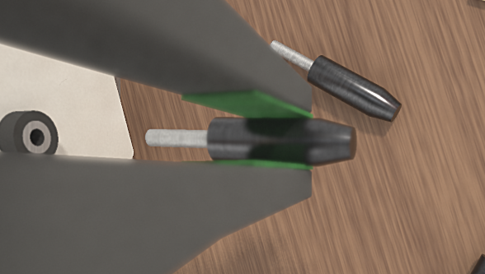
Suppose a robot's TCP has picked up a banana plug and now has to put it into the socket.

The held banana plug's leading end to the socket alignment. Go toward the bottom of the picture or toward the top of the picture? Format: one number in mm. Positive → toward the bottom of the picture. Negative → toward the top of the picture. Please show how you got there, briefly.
Leading end at (148,137), socket at (37,137)
Gap along the axis ≈ 31.5 mm
Pushed straight in, it lands at (42,140)
Its miss has a component of 3.6 px toward the bottom of the picture
Scale that way ≈ 4.01 px/mm
Offset = 3.6 / 4.01 = 0.9 mm
Final answer: -0.9

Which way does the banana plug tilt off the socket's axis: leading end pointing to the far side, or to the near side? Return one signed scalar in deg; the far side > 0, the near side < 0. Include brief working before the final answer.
Leading end at (148,137)
30 mm back along its center line: (268,140)
If it were straight, that would be at (269,133)
The difference has a component of 0.7 px to the near side
At about 1.79 px/mm, that's 0.7 / 1.79 = 0.4 mm
Its back end leans asin(0.4 / 30) = 1° that way, so its leading end points to the far side
Final answer: 1

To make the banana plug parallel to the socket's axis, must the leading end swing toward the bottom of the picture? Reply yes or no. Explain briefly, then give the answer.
Leading end at (148,137)
30 mm back along its center line: (268,140)
If it were straight, that would be at (269,133)
The difference has a component of 7.0 px toward the bottom of the picture
At about 4.72 px/mm, that's 7.0 / 4.72 = 1.5 mm
Its back end leans asin(1.5 / 30) = 3° that way, so its leading end points toward the top of the picture
Final answer: Yes

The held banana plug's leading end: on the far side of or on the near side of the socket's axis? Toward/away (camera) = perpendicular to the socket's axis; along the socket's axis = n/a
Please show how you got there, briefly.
Leading end at (148,137), socket at (37,137)
Gap along the axis ≈ 31.5 mm
Pushed straight in, it lands at (42,140)
Its miss has a component of 5.3 px to the far side
Scale that way ≈ 3.31 px/mm
Offset = 5.3 / 3.31 = 1.6 mm
Final answer: Far side

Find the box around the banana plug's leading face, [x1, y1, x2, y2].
[145, 131, 152, 143]

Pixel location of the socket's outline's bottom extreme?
(37,146)

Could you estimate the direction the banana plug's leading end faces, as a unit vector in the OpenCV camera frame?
[-0.95, -0.05, 0.32]

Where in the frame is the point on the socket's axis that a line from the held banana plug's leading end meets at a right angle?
(144,133)
